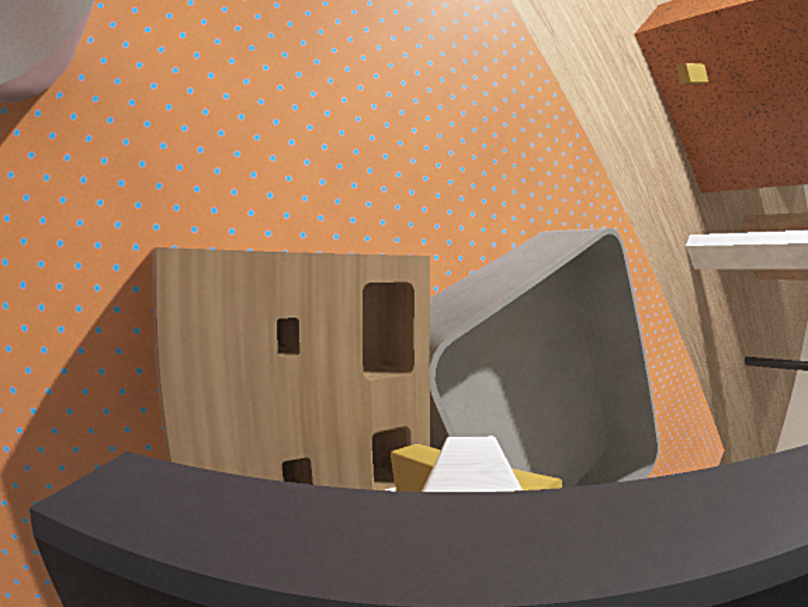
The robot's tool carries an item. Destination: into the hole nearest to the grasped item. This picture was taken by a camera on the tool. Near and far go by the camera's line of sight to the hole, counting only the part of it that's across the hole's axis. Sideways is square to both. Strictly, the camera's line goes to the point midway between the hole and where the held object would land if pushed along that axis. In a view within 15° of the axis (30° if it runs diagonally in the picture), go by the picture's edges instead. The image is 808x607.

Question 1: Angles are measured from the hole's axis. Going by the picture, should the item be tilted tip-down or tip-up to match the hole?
tip-up
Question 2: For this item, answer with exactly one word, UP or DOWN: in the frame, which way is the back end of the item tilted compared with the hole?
UP
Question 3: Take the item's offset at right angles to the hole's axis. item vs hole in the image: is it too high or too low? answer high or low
low
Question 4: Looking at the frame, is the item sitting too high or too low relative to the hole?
Too low
